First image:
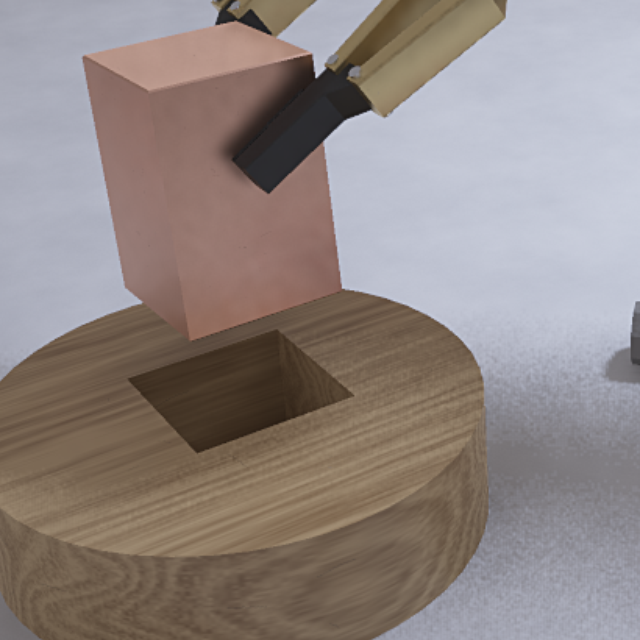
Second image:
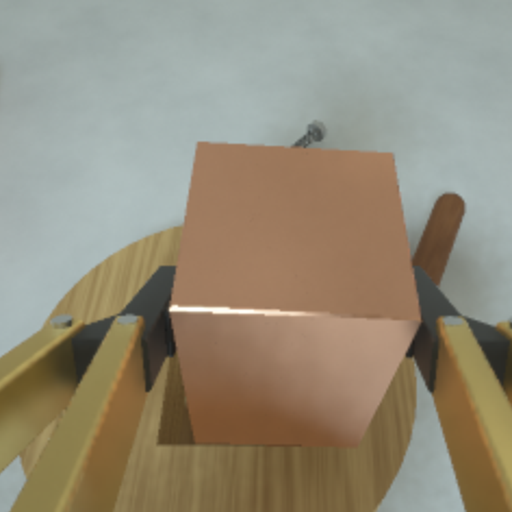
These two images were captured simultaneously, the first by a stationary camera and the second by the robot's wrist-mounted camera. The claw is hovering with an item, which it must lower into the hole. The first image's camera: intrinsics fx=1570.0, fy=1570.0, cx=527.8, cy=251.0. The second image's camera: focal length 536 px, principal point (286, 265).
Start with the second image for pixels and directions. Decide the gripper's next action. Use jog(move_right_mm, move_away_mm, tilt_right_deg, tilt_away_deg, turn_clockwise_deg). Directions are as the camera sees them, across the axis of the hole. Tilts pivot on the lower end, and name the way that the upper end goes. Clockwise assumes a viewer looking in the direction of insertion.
jog(-18.7, 12.8, -4, 0, 0)
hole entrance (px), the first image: (239, 387)
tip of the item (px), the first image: (232, 290)
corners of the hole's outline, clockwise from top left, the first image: (126, 378), (276, 329), (355, 395), (196, 453)
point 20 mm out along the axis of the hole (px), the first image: (233, 338)
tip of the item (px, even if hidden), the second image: (277, 371)
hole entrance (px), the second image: (234, 378)
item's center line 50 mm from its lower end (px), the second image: (286, 302)
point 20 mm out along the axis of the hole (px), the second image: (230, 357)
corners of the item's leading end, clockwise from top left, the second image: (211, 307), (345, 312), (354, 446), (197, 441)
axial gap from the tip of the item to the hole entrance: 27.6 mm
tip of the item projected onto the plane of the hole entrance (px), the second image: (278, 399)
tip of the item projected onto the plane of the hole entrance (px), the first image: (240, 356)
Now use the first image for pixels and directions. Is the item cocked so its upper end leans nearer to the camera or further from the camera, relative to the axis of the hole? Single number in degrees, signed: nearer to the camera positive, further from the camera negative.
-3.4
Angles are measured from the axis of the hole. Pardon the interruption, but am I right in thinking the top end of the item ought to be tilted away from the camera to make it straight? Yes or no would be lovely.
No
